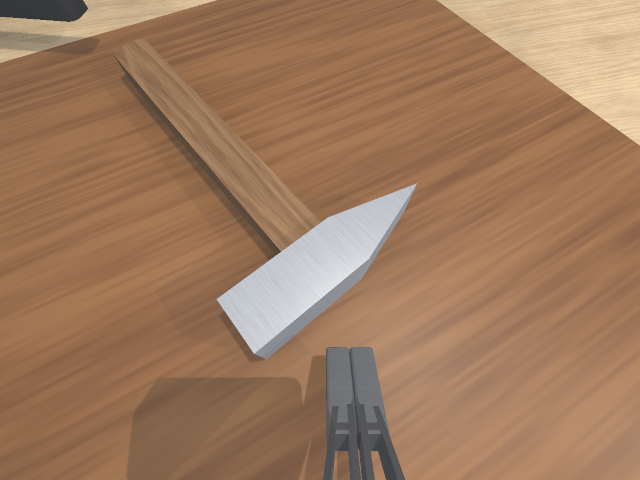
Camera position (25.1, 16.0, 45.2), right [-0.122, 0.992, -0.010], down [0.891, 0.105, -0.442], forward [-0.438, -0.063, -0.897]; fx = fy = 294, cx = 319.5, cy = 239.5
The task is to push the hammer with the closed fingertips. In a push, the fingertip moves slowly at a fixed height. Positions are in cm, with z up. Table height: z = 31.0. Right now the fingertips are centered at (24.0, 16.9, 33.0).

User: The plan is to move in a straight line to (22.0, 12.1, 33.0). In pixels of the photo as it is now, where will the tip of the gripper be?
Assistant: (242, 290)

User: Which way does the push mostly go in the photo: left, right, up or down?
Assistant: left

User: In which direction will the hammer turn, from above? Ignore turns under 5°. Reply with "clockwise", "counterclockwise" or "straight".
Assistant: clockwise

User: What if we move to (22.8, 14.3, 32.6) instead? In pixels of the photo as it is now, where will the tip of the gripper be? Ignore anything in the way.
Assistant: (290, 318)

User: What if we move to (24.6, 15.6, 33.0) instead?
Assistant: (315, 367)
